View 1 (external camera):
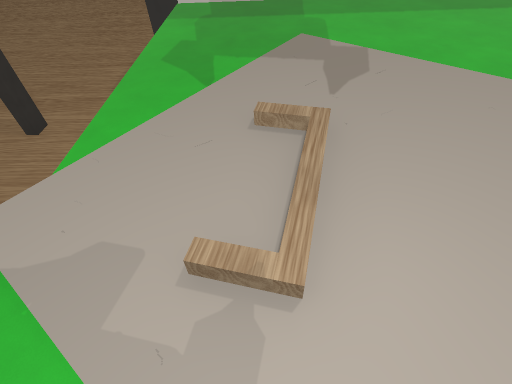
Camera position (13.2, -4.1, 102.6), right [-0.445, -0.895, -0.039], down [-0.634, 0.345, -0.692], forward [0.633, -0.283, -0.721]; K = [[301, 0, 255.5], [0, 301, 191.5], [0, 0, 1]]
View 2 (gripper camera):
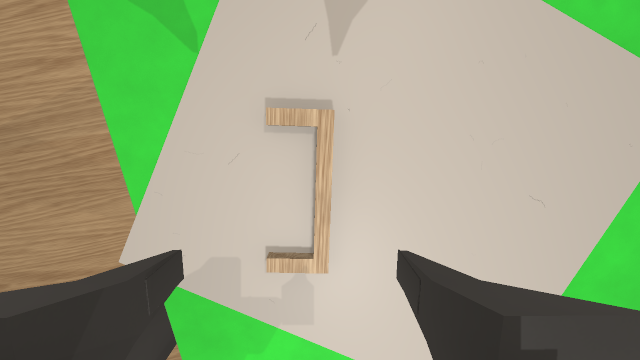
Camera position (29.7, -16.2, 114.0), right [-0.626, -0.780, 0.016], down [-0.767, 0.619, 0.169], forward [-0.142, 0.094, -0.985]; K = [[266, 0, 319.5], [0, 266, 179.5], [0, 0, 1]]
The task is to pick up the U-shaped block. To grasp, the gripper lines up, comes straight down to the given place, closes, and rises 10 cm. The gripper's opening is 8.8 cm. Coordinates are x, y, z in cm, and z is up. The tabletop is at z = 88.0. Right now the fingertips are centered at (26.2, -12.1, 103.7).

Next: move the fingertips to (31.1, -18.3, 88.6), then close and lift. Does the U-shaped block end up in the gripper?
No

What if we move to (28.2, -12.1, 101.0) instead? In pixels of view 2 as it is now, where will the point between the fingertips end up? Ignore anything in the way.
(270, 209)

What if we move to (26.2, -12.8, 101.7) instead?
(305, 235)
